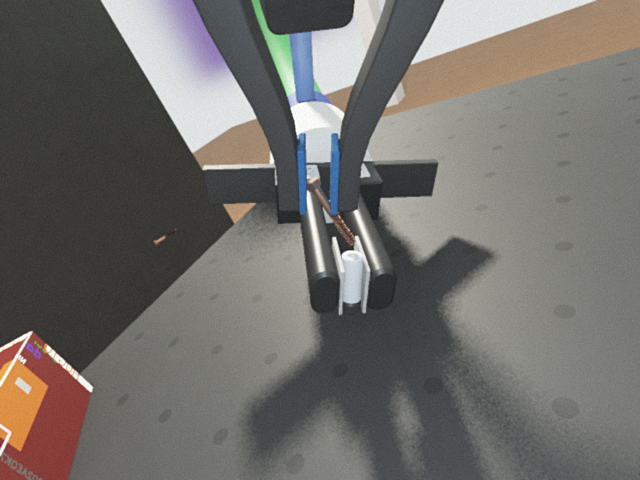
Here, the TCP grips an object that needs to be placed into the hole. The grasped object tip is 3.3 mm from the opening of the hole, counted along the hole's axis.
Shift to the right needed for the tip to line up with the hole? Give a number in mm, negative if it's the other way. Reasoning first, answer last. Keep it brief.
Tip at (352, 242), hole at (352, 255)
Gap along the axis ≈ 3.3 mm
Pushed straight in, it lands at (351, 251)
Its miss has a component of 1.2 px to the left
Scale that way ≈ 2.88 px/mm
Offset = 1.2 / 2.88 = 0.4 mm
Answer: 0.4

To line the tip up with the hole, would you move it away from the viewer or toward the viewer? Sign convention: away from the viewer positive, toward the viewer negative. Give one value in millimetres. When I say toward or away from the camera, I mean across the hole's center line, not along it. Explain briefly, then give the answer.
Tip at (352, 242), hole at (352, 255)
Gap along the axis ≈ 3.3 mm
Pushed straight in, it lands at (351, 251)
Its miss has a component of 4.3 px away from the viewer
Scale that way ≈ 1.38 px/mm
Offset = 4.3 / 1.38 = 3.1 mm
Answer: -3.1

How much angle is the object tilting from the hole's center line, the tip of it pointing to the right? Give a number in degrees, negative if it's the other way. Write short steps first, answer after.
Tip at (352, 242)
20 mm back along its center line: (321, 196)
If it were straight, that would be at (354, 187)
The difference has a component of 33.6 px to the left
At about 3.06 px/mm, that's 33.6 / 3.06 = 11.0 mm
Its rear end leans asin(11.0 / 20) = 33° that way, so its tip points to the right
Answer: 33
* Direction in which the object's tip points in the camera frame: [0.55, 0.76, 0.34]
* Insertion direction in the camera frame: [0.00, 0.89, 0.46]
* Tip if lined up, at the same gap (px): (353, 246)
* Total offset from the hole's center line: 3.1 mm
